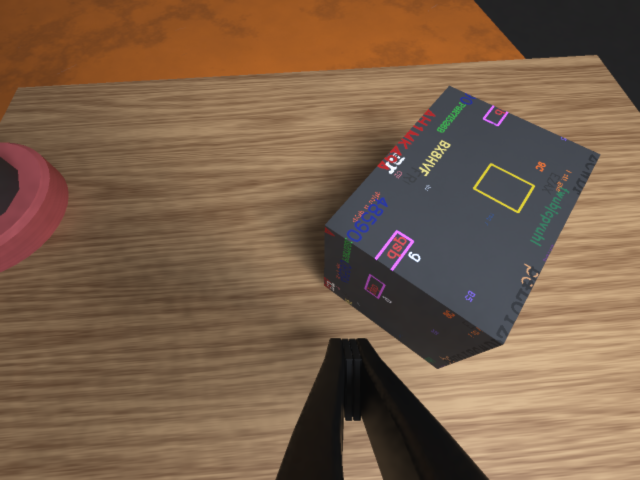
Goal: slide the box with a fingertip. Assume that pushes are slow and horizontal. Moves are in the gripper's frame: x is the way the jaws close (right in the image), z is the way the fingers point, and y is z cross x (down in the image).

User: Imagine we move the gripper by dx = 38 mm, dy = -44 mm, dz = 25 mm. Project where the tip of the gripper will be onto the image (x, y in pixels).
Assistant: [429, 248]

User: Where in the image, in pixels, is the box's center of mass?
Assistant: [443, 229]

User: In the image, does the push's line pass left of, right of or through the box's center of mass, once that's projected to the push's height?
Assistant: Through it

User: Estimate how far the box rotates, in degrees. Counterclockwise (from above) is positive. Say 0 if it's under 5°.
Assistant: 0

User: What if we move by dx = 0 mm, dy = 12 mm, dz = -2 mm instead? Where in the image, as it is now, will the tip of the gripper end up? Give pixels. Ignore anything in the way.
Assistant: [348, 396]

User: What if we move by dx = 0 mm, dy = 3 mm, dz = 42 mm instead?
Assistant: [342, 335]

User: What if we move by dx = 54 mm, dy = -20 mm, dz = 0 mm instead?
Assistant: [490, 314]

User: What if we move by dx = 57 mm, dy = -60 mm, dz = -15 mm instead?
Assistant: [523, 208]

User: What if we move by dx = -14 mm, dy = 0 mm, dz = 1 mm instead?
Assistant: [313, 363]
